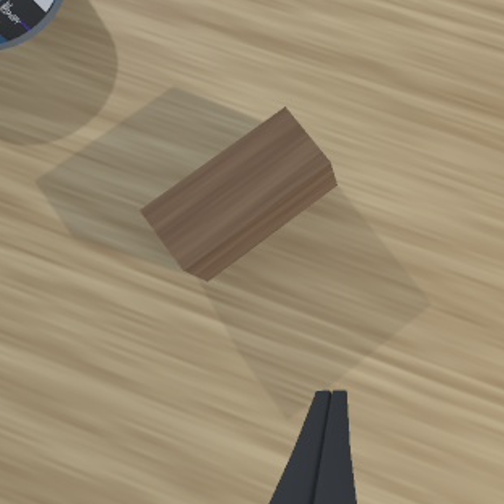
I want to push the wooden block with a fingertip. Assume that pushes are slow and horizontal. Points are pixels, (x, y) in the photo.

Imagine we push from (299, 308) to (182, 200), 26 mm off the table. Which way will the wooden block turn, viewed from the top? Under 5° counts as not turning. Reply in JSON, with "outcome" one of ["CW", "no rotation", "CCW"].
{"outcome": "CW"}
